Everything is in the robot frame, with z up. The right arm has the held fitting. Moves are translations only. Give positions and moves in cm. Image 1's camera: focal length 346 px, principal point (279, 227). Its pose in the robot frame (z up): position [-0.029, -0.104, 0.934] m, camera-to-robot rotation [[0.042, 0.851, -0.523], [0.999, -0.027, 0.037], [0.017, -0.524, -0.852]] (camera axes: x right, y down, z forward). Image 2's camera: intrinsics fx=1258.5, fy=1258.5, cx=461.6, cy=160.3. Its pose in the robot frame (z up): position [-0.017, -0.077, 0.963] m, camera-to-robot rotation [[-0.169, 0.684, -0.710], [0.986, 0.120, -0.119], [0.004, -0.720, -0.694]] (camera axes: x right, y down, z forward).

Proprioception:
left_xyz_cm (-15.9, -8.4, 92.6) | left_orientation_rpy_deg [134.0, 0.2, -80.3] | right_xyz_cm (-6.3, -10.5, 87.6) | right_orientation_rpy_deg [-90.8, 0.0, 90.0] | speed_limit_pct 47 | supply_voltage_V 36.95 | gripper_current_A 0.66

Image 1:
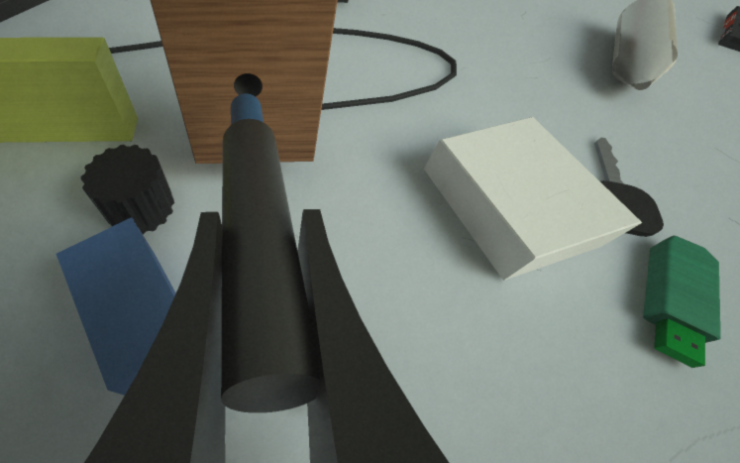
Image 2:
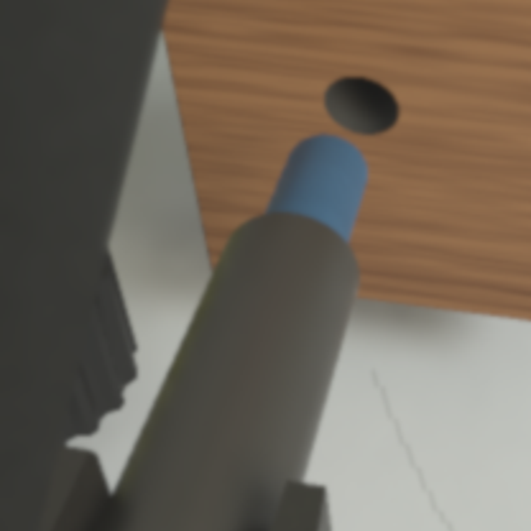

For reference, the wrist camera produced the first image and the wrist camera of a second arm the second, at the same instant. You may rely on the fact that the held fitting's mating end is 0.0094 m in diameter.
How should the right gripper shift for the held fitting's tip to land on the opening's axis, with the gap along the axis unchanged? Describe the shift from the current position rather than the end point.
(0.0, 0.0, -0.3)
